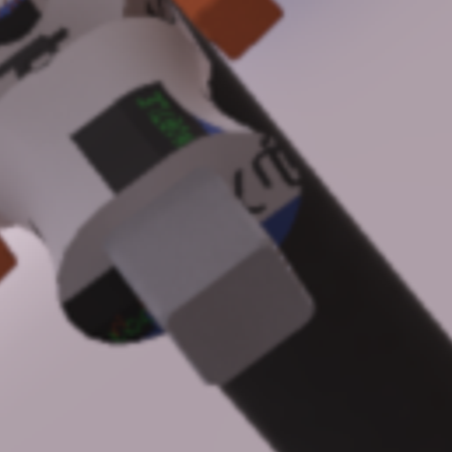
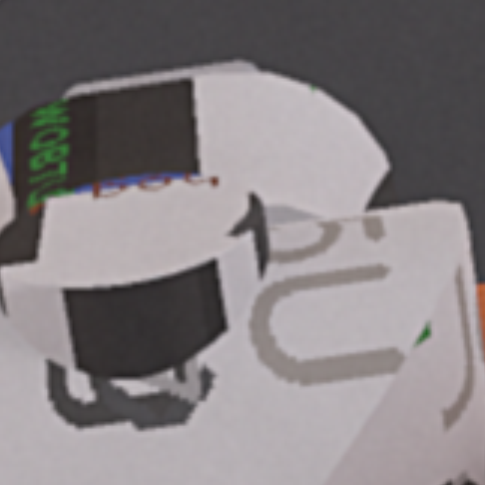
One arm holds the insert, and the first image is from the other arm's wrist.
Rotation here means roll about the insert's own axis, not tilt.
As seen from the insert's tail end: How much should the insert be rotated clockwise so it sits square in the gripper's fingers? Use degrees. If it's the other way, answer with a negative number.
9
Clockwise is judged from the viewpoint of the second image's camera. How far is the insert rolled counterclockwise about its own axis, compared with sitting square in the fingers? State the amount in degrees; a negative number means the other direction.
9
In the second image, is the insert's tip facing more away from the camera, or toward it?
away
